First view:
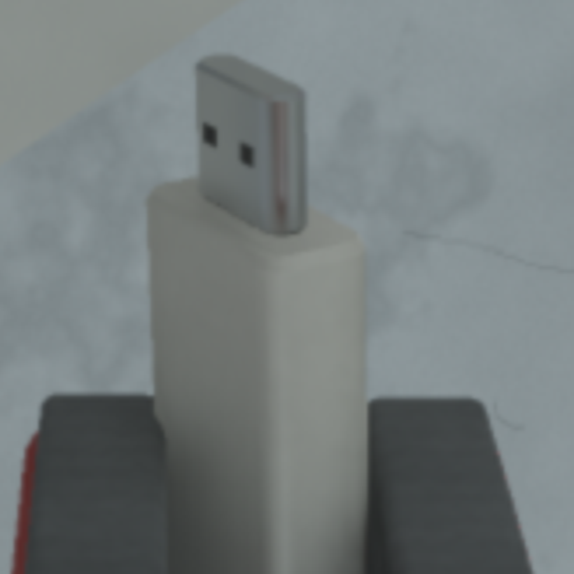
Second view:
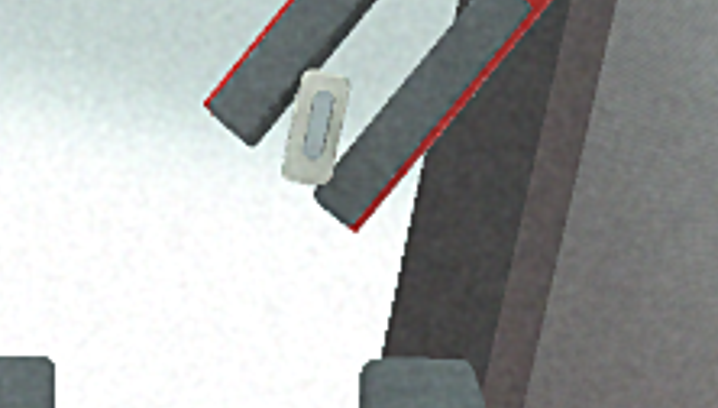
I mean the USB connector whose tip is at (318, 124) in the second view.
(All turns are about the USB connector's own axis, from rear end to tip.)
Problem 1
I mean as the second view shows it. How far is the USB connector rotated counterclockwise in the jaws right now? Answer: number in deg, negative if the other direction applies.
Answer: 28
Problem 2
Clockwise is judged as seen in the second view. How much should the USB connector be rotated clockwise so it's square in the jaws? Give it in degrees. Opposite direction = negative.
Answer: 28
